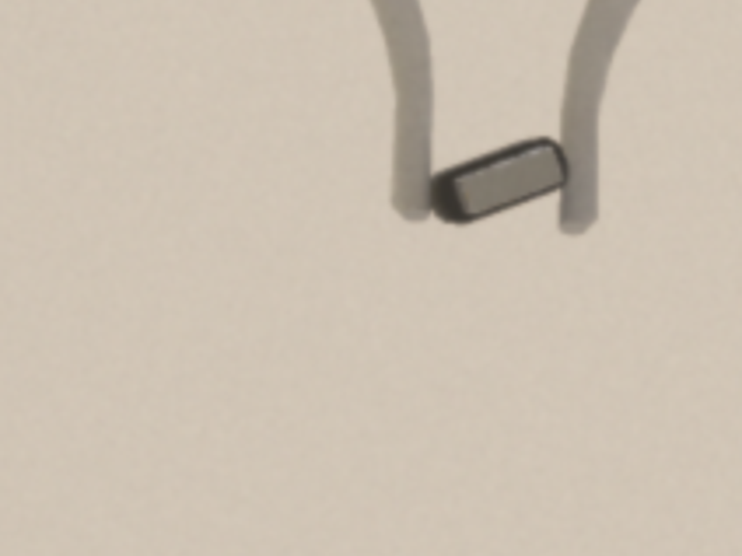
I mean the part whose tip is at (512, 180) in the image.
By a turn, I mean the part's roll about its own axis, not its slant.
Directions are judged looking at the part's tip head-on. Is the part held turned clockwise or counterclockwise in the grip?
Counterclockwise
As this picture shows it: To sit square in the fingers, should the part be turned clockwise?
Yes
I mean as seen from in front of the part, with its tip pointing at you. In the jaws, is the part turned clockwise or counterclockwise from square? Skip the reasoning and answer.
Counterclockwise
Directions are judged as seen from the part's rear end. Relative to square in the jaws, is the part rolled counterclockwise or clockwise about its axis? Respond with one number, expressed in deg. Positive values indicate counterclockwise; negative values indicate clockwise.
-25
